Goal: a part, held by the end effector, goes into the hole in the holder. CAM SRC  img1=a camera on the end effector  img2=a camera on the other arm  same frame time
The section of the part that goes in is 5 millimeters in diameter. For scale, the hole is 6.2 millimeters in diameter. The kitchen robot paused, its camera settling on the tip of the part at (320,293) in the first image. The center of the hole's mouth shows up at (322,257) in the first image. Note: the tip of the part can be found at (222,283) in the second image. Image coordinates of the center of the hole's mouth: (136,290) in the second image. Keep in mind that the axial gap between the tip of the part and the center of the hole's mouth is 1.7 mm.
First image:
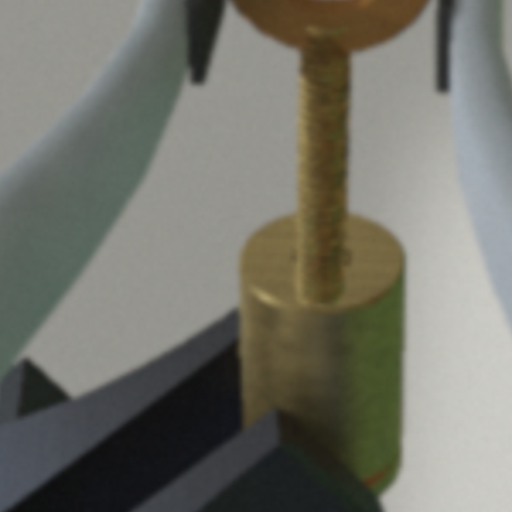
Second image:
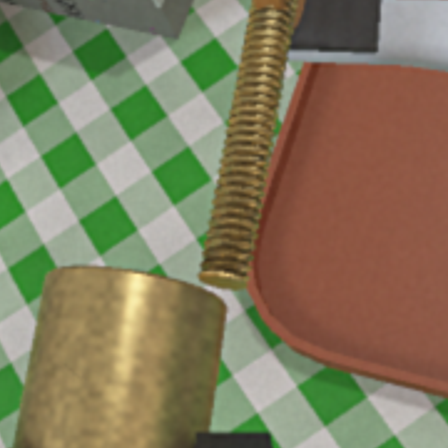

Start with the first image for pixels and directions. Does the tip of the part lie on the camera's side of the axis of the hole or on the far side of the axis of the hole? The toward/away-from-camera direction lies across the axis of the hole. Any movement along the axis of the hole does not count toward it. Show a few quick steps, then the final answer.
The first image: tip at (320,293), hole at (322,257)
The second image: tip at (222,283), hole at (136,290)
Let g be the gap along the axis, d the offset away from the first image's camera, and s the offset to the right in the first image
s ≈ -0.3 mm
In the first image it looks -3.5 mm out along the axis: 0.79 g + 0.61 d = -3.5
In the second image it looks 7.8 mm across the axis (right is positive): -0.98 d + 0.19 s = 7.8
Solving: g = 1.8 mm, d = -8.0 mm
Answer: camera's side
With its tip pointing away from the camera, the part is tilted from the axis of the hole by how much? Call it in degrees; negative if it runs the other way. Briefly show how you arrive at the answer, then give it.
Tip at (320,293)
30 mm back along its center line: (326,36)
If it were straight, that would be at (317,30)
The difference has a component of 6.3 px towards the camera
At about 5.61 px/mm, that's 6.3 / 5.61 = 1.1 mm
Its tail end leans asin(1.1 / 30) = 2° that way, so its tip points away from the camera
Answer: 2
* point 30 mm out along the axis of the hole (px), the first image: (319,3)
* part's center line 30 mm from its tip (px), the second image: (273,8)
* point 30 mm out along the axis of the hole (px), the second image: (185,12)
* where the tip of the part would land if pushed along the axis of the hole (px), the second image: (219,300)
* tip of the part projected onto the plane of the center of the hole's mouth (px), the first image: (320,306)
